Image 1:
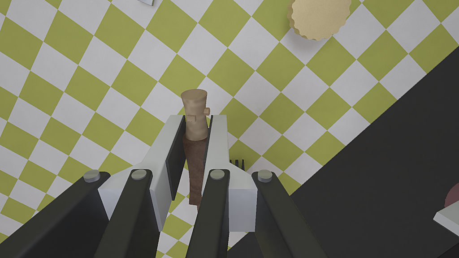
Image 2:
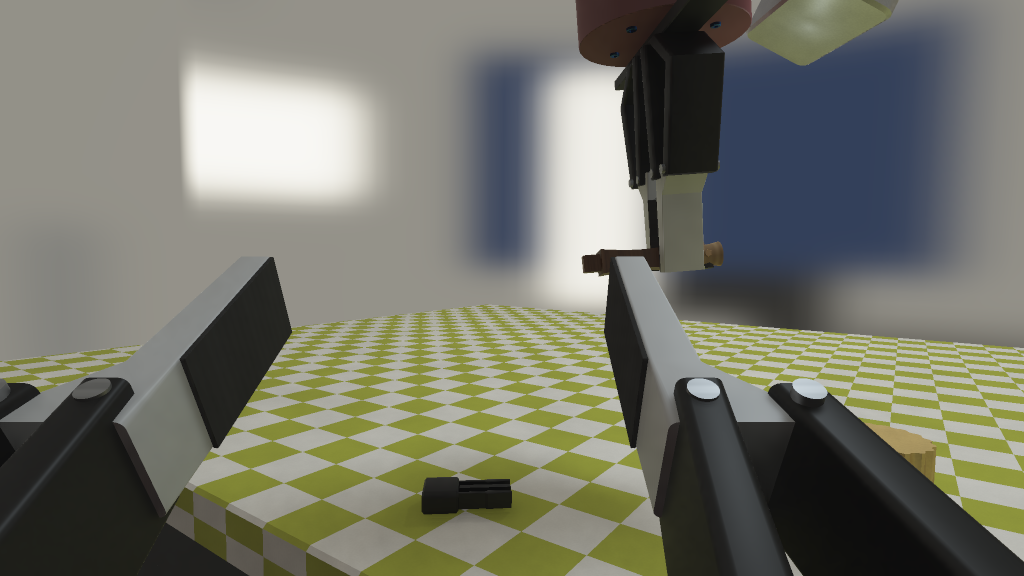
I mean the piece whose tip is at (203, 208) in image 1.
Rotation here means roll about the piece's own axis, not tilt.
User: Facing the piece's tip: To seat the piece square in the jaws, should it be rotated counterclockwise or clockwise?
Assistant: Clockwise
